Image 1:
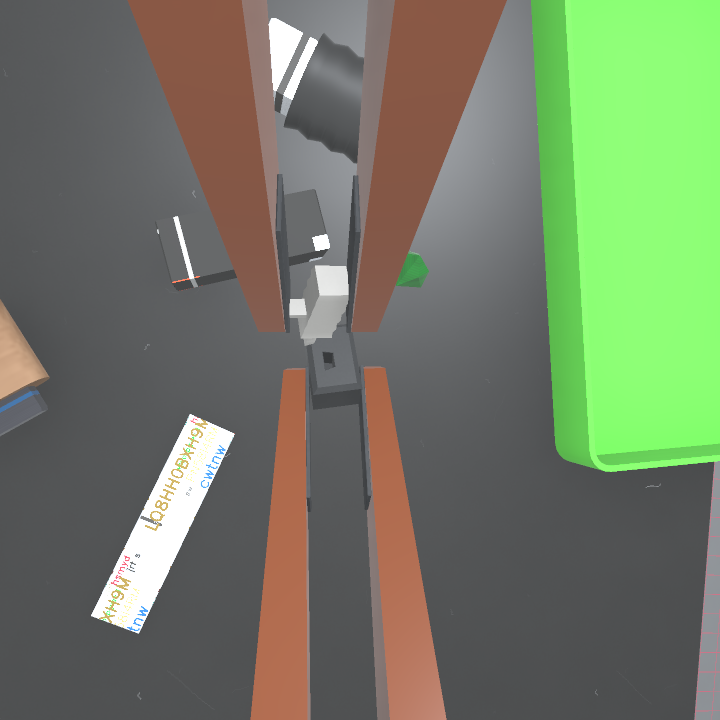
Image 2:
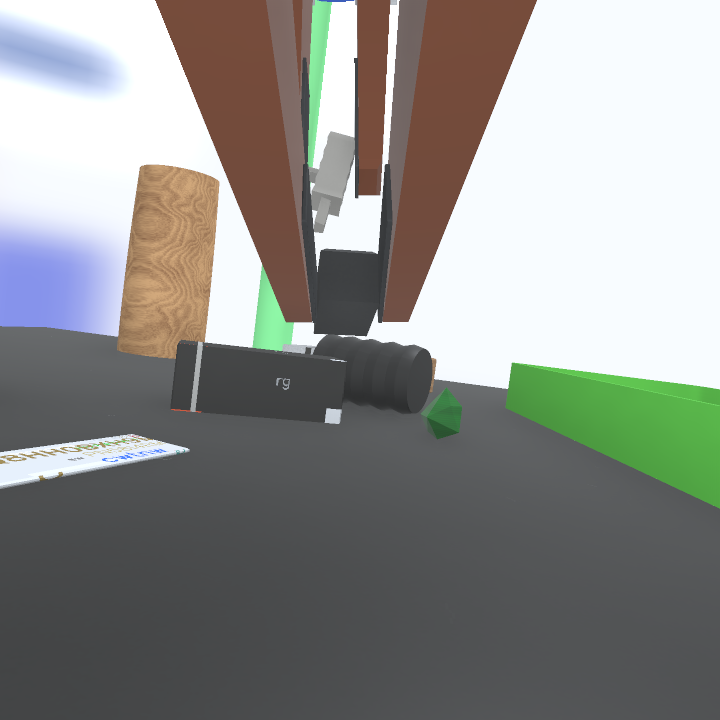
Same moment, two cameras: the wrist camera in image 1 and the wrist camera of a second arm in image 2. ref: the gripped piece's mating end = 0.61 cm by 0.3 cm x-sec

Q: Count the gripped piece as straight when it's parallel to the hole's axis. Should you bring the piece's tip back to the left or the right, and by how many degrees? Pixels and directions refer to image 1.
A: The right, 12°
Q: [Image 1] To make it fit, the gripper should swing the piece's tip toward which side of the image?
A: Right
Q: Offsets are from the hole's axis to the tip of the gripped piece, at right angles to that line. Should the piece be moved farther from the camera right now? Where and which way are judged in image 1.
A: No
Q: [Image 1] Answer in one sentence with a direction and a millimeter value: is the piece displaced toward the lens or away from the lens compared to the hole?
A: It is displaced 2 mm away from the lens.
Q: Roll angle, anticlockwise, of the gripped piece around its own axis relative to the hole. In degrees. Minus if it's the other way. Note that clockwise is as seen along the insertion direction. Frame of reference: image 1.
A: 0
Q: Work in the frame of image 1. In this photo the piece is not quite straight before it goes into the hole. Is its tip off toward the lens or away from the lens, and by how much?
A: Toward the lens, 2°
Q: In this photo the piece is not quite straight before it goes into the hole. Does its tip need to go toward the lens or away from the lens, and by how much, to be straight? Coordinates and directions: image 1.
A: Away from the lens, 2°
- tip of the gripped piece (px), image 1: (307, 337)
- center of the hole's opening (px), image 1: (328, 360)
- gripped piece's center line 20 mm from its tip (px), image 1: (322, 303)
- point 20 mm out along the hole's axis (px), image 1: (330, 332)
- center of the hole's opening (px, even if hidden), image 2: (340, 265)
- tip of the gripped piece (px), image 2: (318, 227)
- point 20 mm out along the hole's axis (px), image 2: (341, 205)
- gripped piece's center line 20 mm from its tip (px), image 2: (334, 173)
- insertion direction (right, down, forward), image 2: [0.00, 0.94, -0.34]
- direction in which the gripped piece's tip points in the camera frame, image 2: [-0.21, 0.91, -0.36]
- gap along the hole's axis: 13 mm
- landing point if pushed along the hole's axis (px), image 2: (317, 268)
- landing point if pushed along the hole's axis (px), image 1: (308, 355)
